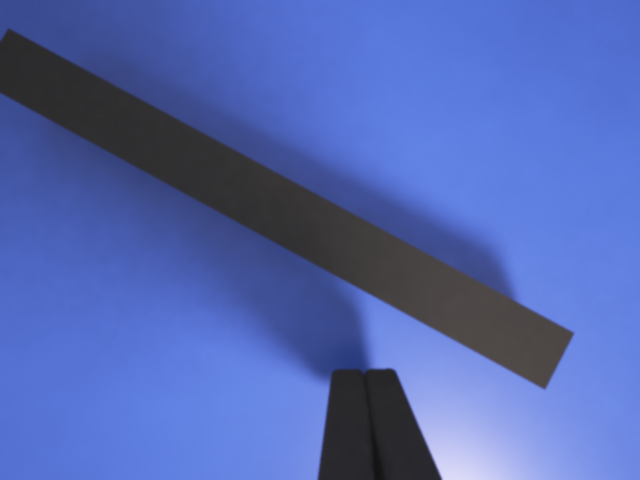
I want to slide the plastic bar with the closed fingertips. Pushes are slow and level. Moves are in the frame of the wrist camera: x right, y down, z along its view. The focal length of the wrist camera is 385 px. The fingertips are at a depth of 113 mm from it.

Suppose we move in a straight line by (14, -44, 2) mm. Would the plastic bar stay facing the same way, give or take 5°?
No.

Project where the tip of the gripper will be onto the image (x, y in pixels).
(410, 246)
